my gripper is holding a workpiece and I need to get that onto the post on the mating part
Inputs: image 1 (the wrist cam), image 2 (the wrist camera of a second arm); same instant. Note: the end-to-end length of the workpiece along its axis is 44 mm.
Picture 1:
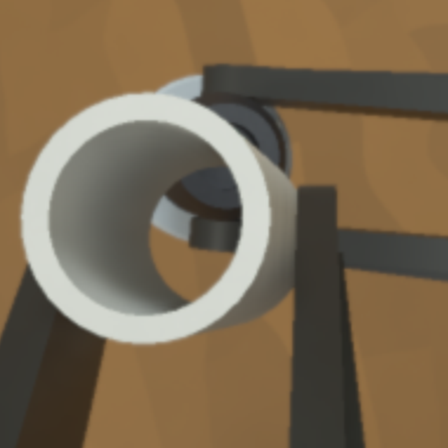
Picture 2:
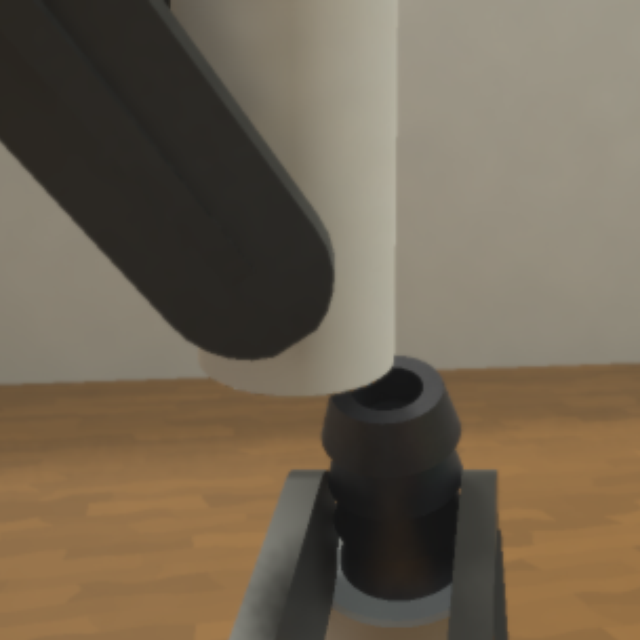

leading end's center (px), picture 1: [219, 236]
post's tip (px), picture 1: [227, 155]
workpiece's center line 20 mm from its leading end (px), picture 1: [191, 229]
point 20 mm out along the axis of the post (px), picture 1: [245, 152]
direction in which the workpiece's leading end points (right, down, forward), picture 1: [0.04, 0.07, 1.00]
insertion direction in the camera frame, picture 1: [-0.19, -0.01, 0.98]
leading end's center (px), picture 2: [297, 359]
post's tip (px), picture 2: [387, 388]
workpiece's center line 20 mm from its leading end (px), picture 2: [291, 177]
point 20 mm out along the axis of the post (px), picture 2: [371, 230]
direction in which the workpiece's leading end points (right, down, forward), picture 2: [-0.06, 0.87, 0.49]
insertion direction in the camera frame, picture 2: [0.00, 0.73, 0.68]
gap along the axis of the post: 4 mm
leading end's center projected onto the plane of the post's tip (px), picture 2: [301, 385]
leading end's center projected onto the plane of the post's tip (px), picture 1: [216, 235]
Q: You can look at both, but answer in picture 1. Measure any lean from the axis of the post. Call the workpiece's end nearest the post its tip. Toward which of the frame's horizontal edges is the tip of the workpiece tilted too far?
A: Toward the bottom edge
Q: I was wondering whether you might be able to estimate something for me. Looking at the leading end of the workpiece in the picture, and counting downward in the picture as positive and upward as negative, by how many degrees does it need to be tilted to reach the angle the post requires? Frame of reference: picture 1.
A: -5°
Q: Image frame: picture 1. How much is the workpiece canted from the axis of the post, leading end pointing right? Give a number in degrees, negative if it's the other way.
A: 13
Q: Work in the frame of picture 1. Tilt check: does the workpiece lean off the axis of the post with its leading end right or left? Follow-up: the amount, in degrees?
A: 13 degrees right
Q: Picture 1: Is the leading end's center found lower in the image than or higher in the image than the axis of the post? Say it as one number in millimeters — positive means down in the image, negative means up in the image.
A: 10
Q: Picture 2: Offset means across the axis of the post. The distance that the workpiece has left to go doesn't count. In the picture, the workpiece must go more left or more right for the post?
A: More right
